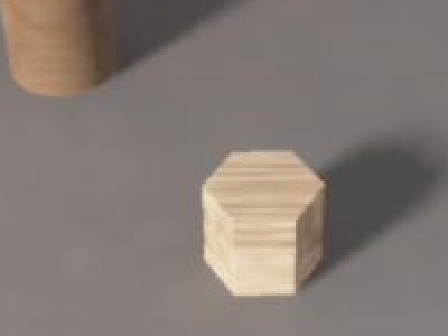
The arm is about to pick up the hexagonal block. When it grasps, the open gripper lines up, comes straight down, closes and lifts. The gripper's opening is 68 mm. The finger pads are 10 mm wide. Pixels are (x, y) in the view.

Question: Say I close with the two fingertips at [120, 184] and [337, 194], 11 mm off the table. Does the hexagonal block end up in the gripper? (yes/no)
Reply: no
